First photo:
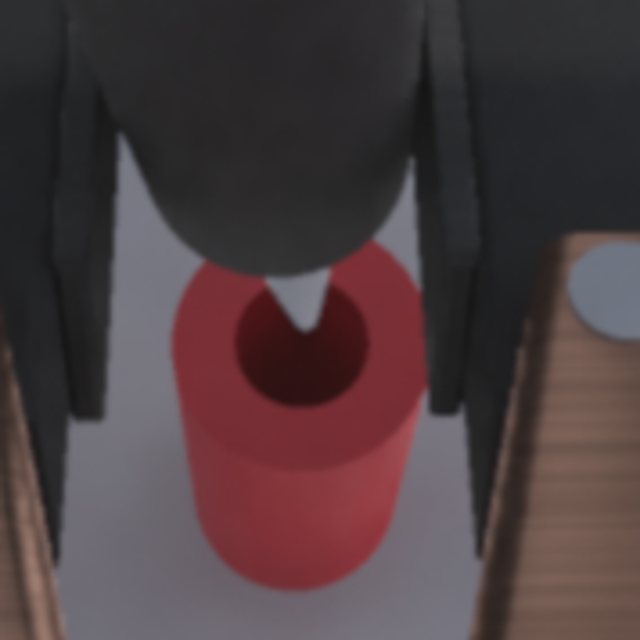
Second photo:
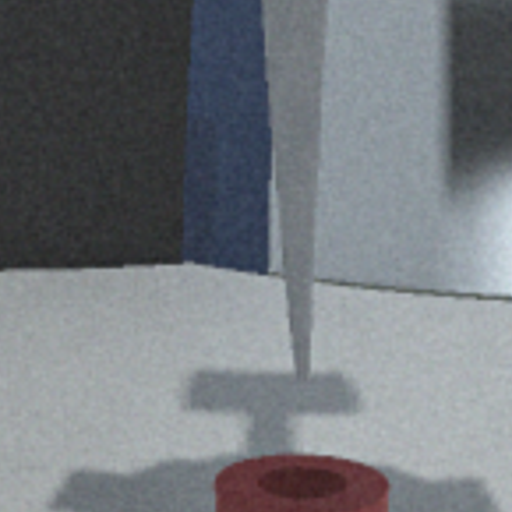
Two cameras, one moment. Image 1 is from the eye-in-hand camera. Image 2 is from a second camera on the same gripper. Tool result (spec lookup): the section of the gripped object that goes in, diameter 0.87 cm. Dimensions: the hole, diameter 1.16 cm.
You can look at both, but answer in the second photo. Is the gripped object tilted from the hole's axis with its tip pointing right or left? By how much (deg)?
right, 2.3 deg
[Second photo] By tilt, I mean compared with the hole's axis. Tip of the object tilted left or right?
Right
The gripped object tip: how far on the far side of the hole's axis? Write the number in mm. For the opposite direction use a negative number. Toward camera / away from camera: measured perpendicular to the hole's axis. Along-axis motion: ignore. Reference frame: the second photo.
-2.5
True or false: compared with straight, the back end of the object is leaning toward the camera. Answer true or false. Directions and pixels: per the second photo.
true
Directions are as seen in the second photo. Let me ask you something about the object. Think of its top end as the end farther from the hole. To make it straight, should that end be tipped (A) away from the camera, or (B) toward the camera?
A
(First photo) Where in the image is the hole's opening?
[301, 342]
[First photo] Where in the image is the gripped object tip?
[305, 317]
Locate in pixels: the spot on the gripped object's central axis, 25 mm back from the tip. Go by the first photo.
[295, 255]
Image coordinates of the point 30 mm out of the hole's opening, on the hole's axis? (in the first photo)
[307, 224]
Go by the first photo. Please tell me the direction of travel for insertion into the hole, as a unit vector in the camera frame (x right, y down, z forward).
[-0.04, 0.41, 0.91]
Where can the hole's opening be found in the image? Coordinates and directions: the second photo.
[301, 482]
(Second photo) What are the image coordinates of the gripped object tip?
[302, 378]
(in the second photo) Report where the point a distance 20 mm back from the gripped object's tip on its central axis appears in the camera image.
[297, 225]
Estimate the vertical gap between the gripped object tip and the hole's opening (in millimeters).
15.5 mm
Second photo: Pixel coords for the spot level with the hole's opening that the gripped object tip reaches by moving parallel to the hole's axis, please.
[302, 489]
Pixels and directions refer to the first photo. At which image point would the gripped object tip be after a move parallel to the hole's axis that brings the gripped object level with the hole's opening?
[302, 371]
